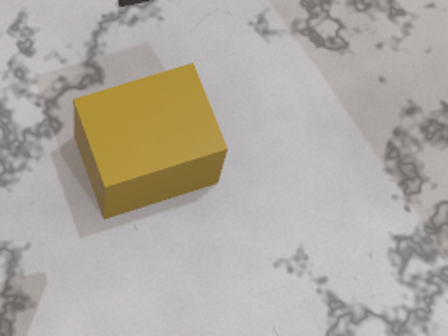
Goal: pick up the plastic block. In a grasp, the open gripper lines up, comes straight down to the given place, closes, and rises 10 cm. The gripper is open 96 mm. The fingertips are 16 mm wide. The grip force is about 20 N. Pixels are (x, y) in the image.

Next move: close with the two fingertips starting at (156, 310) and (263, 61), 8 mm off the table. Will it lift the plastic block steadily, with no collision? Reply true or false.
false
